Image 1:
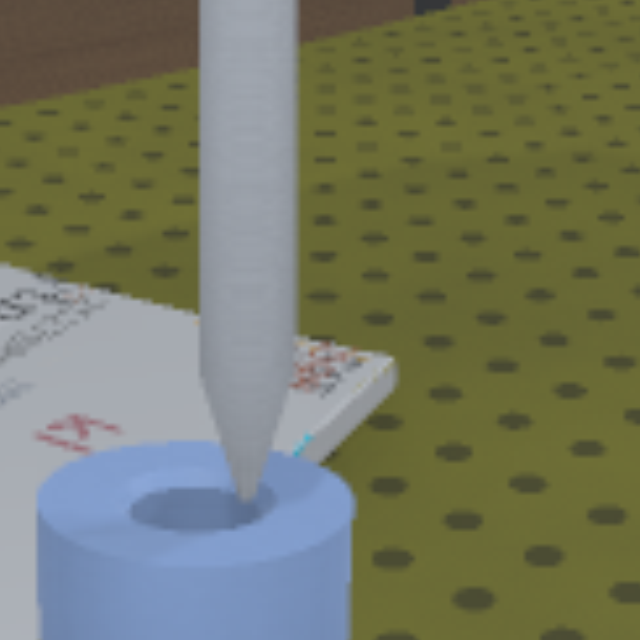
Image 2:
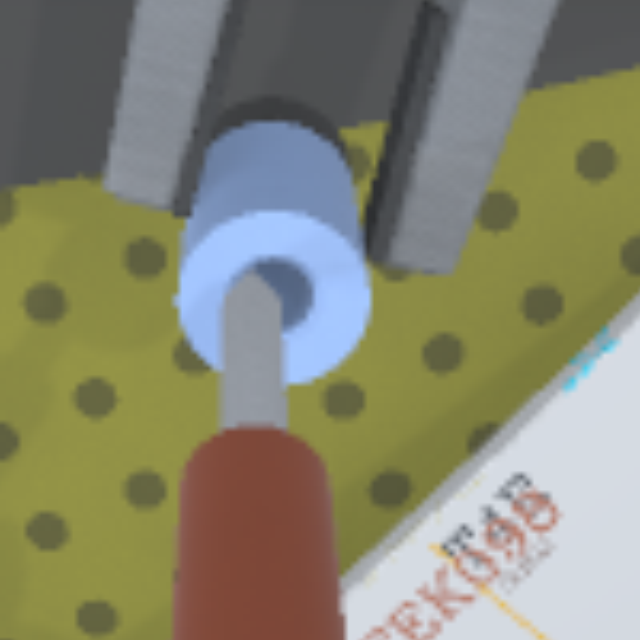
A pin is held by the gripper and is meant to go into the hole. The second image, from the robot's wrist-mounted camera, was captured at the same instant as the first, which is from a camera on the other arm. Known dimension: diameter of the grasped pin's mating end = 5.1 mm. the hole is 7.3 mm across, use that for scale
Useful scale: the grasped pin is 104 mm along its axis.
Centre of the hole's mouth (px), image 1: x=195, y=498
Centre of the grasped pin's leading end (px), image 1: x=246, y=498
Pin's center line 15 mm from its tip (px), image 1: x=247, y=244
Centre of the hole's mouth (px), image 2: x=274, y=300
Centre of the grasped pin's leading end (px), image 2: x=250, y=275
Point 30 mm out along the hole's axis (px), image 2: x=277, y=442
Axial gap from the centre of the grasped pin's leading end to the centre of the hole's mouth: 1 mm
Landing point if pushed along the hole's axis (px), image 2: x=250, y=271
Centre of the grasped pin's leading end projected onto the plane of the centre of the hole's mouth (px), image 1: x=245, y=515

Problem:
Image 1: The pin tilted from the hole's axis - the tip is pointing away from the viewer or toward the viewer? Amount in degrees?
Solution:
1 degree toward

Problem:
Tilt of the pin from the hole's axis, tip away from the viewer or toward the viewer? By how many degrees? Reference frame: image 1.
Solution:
1 degree toward

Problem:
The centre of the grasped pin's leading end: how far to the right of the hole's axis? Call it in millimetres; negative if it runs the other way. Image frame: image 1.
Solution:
3

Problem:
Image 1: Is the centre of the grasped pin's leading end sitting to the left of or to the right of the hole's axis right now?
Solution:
Right

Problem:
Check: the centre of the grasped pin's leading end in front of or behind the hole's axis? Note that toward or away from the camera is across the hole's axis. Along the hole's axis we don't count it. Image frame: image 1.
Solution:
In front

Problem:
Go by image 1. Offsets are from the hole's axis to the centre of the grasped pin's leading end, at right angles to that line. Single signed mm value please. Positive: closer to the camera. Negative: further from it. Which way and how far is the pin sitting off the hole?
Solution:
2

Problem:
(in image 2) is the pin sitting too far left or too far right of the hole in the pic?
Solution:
too far left

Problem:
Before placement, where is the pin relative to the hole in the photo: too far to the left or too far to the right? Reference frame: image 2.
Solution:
It's too far to the left.
